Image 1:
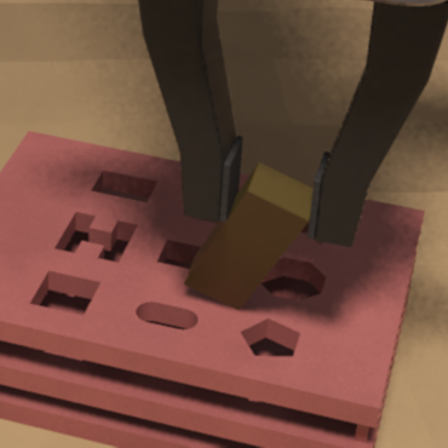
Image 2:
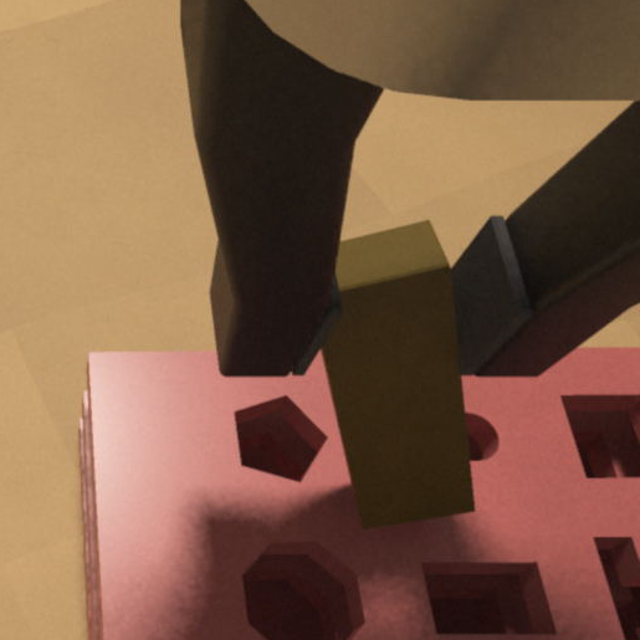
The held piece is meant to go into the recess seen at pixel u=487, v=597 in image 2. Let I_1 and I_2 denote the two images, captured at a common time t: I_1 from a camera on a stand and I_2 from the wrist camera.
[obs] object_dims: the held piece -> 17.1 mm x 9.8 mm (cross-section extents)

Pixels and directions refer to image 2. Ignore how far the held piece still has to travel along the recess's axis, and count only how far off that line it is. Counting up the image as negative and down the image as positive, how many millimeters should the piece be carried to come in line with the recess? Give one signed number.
+15.2 mm
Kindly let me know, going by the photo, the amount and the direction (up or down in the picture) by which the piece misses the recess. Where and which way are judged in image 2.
Up, 15.2 mm
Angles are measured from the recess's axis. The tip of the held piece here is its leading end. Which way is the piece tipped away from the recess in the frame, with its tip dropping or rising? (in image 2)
dropping
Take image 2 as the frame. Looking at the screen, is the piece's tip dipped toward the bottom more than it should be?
Yes
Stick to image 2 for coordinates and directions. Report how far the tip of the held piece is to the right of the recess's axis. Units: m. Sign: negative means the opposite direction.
-0.0105
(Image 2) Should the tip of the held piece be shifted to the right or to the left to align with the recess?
right
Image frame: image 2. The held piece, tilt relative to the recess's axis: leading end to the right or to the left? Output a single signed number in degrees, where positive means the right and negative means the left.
20
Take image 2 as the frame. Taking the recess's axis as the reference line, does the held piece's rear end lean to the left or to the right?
left
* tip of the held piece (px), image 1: (216, 284)
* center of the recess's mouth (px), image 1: (192, 257)
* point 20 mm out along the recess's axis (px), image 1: (197, 201)
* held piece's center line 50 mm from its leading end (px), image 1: (280, 196)
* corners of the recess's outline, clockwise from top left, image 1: (167, 239), (228, 252), (219, 275), (156, 261)
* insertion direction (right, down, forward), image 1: [-0.05, 0.83, 0.55]
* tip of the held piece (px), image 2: (411, 497)
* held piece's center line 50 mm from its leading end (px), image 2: (373, 272)
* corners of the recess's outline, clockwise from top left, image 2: (420, 562), (537, 562), (557, 634), (436, 634)
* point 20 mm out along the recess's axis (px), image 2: (546, 561)
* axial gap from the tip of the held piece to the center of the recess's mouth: 0.0044 m
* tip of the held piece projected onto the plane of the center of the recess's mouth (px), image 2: (401, 506)
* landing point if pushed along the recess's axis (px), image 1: (215, 296)
